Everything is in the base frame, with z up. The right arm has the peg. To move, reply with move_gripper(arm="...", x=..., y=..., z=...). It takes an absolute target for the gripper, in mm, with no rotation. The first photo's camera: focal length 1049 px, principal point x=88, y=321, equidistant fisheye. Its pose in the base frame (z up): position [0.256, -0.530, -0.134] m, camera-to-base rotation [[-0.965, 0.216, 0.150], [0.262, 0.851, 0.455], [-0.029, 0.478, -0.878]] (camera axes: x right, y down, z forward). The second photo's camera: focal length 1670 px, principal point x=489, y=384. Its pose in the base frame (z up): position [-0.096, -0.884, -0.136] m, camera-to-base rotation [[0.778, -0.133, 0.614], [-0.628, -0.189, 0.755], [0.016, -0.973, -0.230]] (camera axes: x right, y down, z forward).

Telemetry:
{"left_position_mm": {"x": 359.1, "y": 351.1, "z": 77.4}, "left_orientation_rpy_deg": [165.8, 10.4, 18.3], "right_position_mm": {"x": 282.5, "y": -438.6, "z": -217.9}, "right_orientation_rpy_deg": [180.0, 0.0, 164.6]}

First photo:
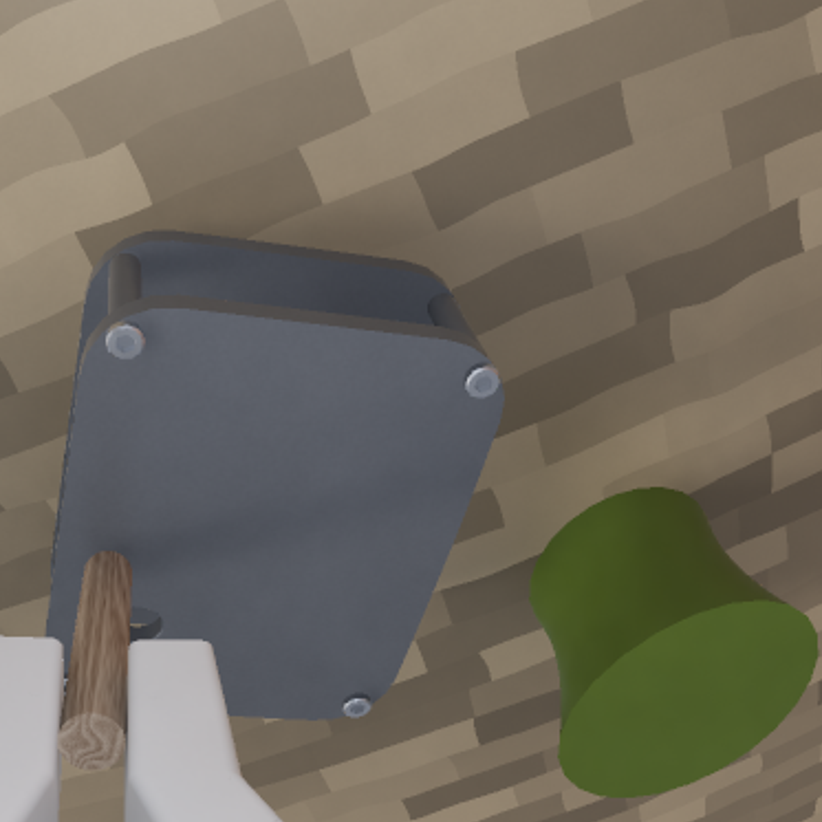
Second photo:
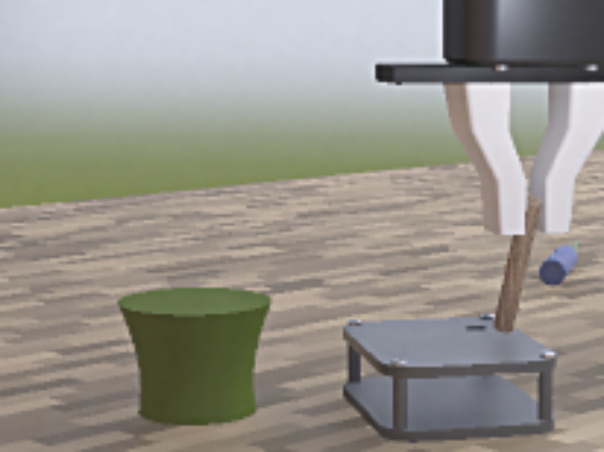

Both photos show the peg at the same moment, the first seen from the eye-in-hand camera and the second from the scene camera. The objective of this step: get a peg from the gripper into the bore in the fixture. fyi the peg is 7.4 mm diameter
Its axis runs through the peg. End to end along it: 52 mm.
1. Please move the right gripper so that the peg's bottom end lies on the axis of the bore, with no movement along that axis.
move_gripper(arm="right", x=281.4, y=-423.5, z=-217.9)
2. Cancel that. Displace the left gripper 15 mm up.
move_gripper(arm="left", x=359.1, y=351.1, z=92.4)
